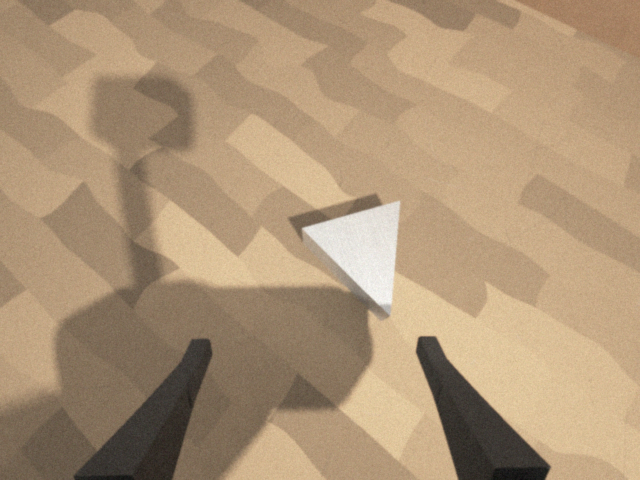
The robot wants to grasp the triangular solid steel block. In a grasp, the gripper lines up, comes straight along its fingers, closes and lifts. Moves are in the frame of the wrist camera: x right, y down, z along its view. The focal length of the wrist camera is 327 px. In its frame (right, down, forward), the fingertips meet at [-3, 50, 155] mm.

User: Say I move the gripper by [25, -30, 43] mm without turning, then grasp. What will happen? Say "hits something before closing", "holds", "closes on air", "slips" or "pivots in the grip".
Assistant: slips

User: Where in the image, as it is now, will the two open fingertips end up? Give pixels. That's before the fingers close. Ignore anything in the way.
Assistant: [277, 274] and [436, 272]

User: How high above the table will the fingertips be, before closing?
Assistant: 27 mm

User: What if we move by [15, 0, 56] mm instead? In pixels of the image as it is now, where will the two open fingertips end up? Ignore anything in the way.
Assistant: [264, 318] and [414, 316]

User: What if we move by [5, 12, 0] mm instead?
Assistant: [222, 371] and [426, 369]

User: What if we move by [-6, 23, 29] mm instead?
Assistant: [219, 370] and [391, 368]

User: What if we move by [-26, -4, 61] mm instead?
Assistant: [203, 310] and [350, 308]

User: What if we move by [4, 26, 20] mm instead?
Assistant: [232, 383] and [413, 381]

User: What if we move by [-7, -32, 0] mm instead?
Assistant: [197, 278] and [402, 276]
